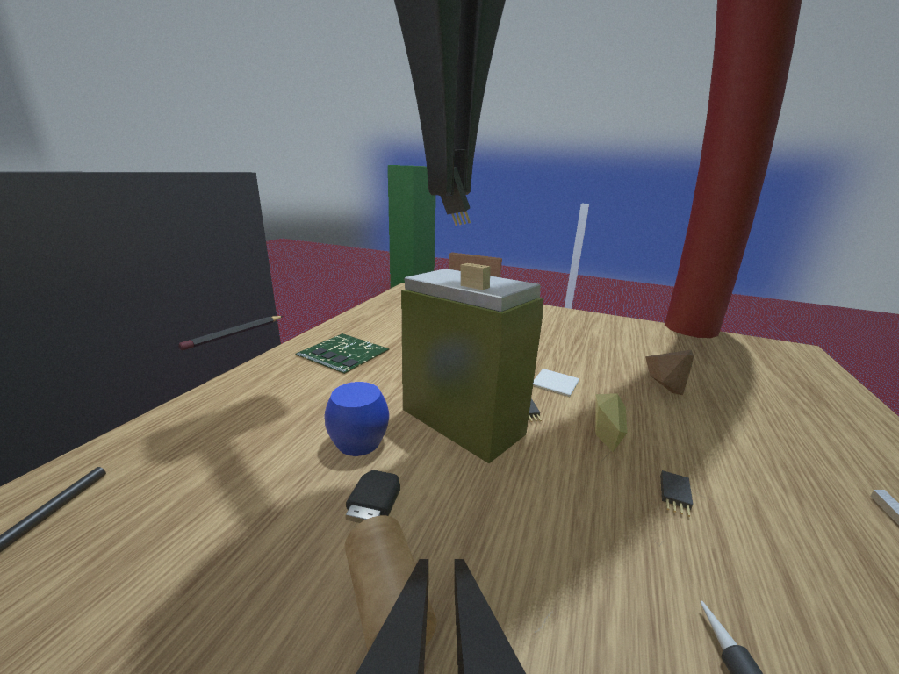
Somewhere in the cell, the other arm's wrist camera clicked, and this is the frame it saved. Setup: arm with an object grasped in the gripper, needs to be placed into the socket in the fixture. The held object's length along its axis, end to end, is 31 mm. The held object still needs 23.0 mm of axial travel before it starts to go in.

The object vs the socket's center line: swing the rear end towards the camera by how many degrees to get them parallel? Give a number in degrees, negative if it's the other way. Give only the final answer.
-9
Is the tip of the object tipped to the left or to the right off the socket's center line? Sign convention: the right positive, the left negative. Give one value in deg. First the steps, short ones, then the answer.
Tip at [463, 224]
10 mm back along its center line: [457, 207]
If it were straight, that would be at [462, 206]
The difference has a component of 5.7 px to the left
At about 1.73 px/mm, that's 5.7 / 1.73 = 3.3 mm
Its rear end leans asin(3.3 / 10) = 19° that way, so its tip points to the right
=> 19
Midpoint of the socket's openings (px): [475, 265]
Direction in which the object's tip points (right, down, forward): [0.35, 0.82, 0.45]
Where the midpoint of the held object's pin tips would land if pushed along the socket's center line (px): [463, 263]
